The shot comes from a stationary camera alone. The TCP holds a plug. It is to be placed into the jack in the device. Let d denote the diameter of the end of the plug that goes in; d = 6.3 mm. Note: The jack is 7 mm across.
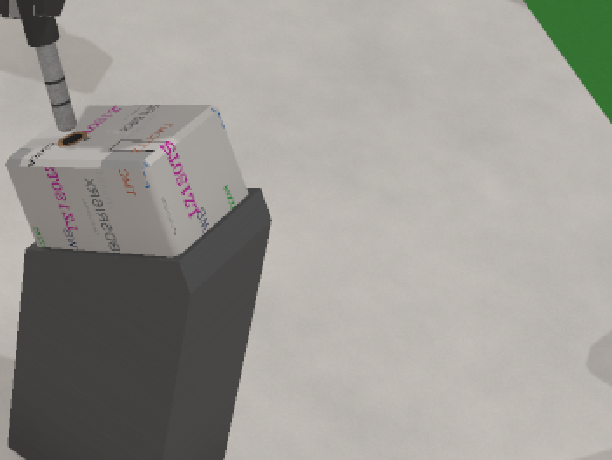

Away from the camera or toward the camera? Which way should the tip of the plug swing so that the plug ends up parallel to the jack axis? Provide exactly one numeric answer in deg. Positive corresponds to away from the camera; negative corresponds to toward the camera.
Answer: -2.4
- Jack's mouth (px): (72, 139)
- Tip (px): (67, 128)
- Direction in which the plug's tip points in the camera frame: [0.25, 0.92, 0.30]
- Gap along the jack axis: 4 mm
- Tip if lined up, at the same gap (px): (68, 128)
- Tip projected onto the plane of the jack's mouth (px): (71, 139)
